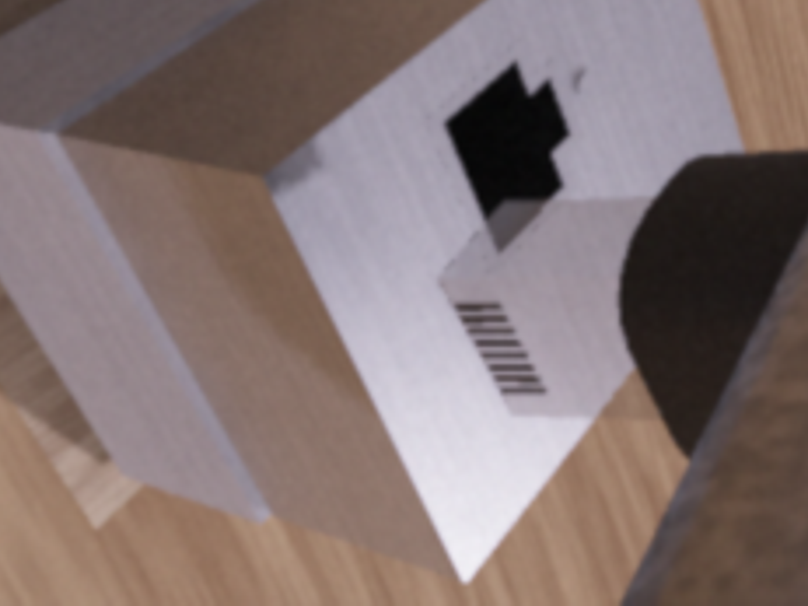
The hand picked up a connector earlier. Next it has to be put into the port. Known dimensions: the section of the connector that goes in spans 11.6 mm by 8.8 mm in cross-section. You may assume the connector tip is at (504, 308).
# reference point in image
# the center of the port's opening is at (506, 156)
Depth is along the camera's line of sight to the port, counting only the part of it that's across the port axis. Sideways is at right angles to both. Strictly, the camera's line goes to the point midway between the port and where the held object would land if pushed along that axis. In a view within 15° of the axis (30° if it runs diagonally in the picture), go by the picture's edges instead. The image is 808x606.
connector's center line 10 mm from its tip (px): (634, 307)
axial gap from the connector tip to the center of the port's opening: 10.0 mm
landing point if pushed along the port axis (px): (392, 281)
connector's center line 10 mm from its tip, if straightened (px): (628, 337)
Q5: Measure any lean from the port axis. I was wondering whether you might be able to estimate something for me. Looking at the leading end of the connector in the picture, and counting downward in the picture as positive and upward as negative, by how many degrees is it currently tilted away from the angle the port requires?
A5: +10°
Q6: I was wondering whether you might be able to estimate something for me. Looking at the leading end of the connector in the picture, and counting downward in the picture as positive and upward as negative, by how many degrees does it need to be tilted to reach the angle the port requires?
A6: -10°
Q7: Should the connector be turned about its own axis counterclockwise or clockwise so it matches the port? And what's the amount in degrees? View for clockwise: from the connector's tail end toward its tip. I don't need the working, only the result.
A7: 0°
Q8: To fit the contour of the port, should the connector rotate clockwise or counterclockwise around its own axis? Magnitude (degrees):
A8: 0°
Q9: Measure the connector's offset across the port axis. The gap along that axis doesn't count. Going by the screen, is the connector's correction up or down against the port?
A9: The correction is up on the screen.
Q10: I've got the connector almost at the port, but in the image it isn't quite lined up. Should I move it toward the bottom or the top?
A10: top
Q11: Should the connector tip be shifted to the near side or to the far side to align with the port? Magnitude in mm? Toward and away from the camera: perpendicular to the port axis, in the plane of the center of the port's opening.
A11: 6.3 mm to the far side
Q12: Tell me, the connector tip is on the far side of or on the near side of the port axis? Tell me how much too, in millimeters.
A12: 6.3 mm to the near side
